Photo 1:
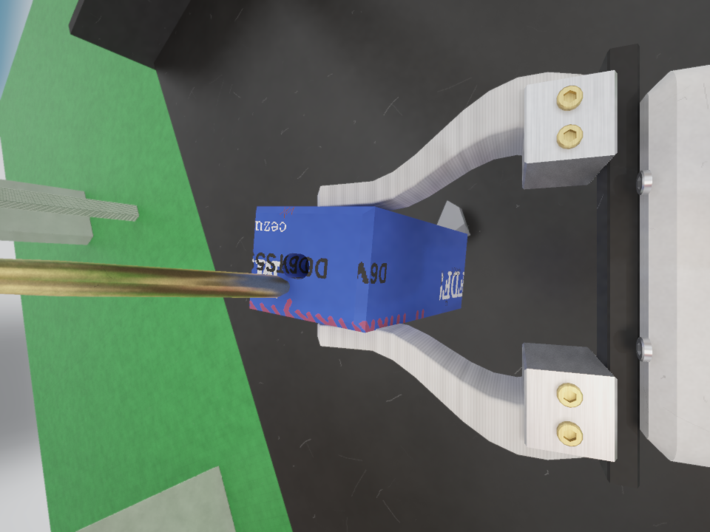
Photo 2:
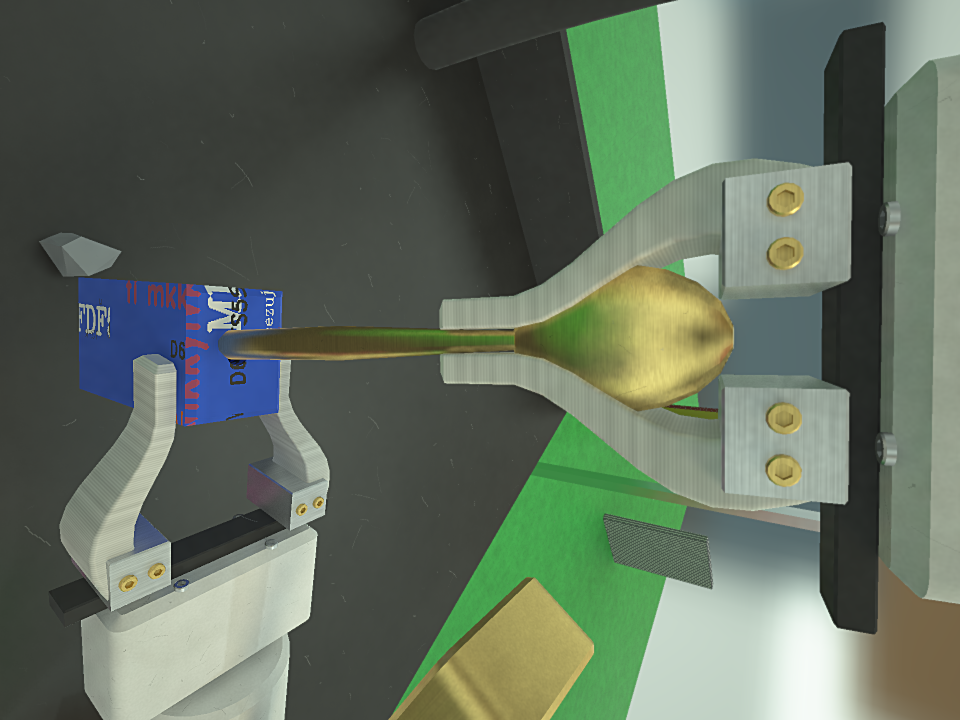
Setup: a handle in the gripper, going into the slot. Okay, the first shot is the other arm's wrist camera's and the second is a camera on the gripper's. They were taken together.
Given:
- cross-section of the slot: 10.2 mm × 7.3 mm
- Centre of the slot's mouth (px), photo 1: [295, 266]
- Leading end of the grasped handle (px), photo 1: [283, 286]
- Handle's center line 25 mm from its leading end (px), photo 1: [201, 283]
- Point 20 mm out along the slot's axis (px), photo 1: [240, 264]
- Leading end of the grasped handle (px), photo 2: [223, 344]
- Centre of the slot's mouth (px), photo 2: [237, 350]
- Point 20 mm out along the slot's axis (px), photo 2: [275, 356]
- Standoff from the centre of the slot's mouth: 2.2 mm
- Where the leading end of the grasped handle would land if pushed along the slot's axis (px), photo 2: [219, 344]
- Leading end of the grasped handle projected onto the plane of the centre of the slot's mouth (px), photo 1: [288, 286]

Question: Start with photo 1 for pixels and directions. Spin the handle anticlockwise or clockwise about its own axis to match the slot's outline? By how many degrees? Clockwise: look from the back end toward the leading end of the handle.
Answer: 0.7 degrees anticlockwise

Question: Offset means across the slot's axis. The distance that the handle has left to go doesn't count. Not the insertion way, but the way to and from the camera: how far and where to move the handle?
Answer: 2.7 mm closer to the camera

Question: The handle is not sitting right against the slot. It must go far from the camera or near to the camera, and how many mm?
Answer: Near to the camera, by 2.7 mm.

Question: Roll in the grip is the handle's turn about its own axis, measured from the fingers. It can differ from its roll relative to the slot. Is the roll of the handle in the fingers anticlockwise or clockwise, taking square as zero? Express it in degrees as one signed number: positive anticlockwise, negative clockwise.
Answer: -0.3

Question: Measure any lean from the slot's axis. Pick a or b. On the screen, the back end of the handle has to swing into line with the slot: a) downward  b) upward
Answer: a

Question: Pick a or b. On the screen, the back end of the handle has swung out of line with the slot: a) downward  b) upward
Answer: b

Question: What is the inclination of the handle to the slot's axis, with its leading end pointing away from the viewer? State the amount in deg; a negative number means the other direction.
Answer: -5.7

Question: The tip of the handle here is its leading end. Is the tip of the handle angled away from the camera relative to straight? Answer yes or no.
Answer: no

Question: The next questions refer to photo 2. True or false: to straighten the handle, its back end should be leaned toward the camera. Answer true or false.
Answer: true

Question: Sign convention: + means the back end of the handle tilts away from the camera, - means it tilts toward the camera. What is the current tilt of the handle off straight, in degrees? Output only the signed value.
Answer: +1.5
